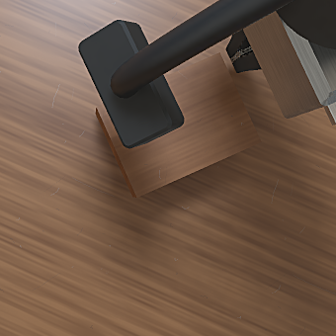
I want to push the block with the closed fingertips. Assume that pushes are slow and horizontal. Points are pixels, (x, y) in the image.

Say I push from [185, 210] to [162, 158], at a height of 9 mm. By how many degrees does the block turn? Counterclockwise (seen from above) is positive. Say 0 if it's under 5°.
-12

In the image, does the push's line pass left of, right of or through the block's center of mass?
Left of it

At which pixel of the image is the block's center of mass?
[174, 127]
